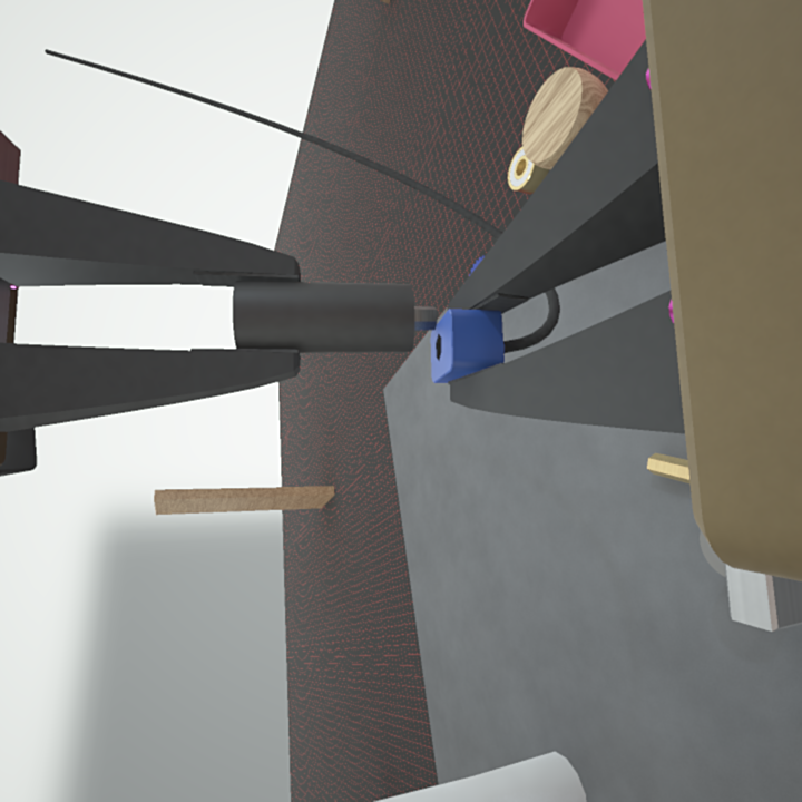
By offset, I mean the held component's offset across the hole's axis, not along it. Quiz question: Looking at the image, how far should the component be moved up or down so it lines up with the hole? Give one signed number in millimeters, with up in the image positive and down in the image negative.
-9.5 mm
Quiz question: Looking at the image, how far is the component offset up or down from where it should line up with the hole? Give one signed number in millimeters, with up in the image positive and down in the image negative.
+9.5 mm
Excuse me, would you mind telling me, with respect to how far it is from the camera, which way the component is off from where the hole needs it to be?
Too far from the camera
